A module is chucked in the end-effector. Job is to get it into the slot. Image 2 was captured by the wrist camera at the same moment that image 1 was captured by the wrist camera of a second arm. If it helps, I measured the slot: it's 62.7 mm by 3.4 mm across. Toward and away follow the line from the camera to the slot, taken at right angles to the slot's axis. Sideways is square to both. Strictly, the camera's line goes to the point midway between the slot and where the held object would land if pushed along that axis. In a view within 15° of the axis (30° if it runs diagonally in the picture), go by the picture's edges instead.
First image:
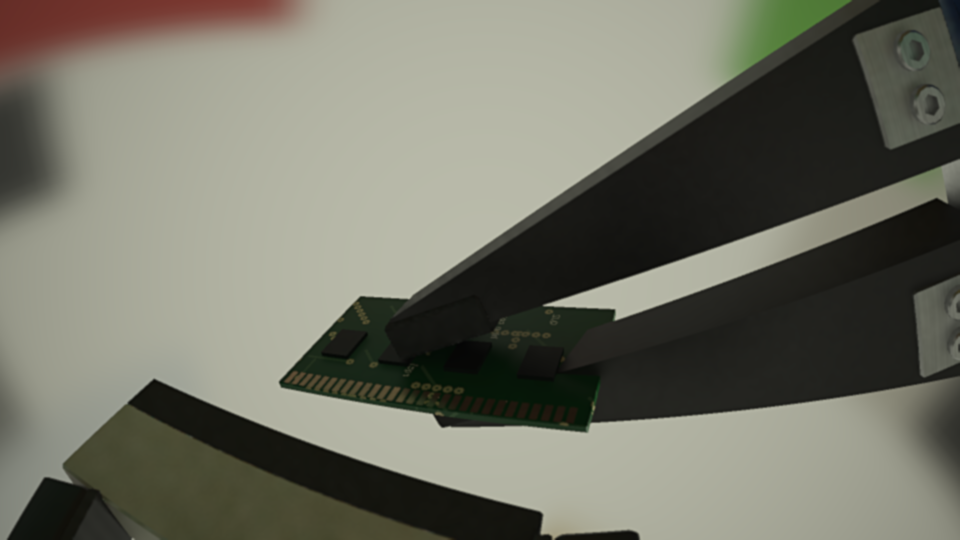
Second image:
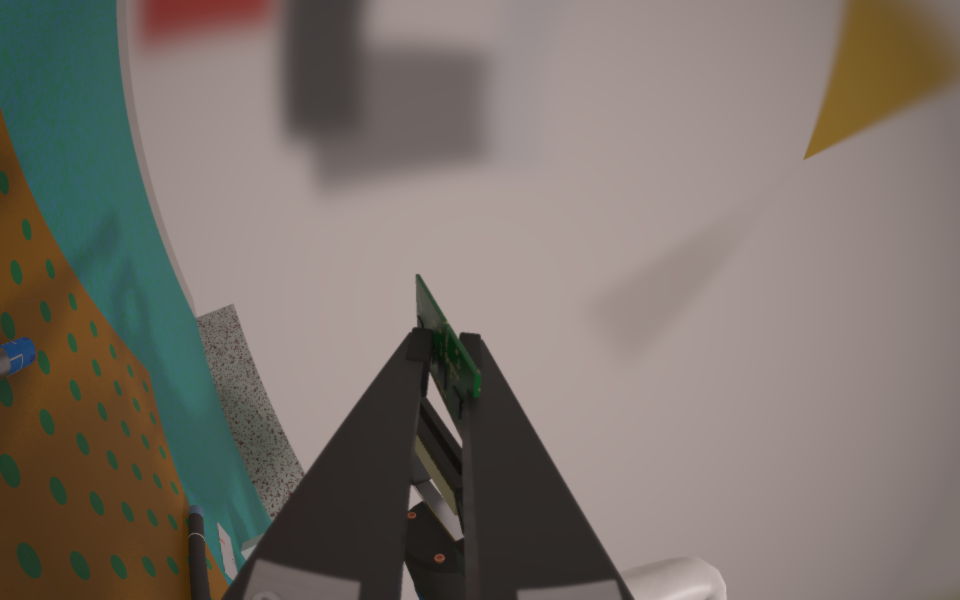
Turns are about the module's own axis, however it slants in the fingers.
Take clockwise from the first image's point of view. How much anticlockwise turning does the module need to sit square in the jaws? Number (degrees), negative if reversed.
20
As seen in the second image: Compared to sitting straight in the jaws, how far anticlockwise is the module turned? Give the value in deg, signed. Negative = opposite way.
20
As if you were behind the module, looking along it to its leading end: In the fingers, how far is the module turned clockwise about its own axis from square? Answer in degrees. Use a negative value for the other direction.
-20
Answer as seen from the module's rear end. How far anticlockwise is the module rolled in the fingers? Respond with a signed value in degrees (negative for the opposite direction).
20
